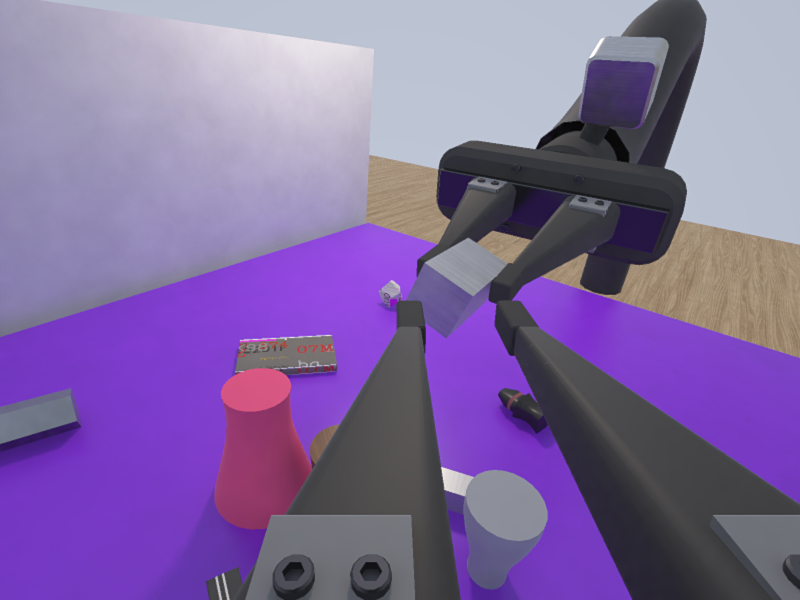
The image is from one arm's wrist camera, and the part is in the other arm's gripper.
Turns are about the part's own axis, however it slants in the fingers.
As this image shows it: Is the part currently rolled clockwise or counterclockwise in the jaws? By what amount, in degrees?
clockwise, 19°

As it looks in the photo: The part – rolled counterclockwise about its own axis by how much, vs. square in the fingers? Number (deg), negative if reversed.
-19
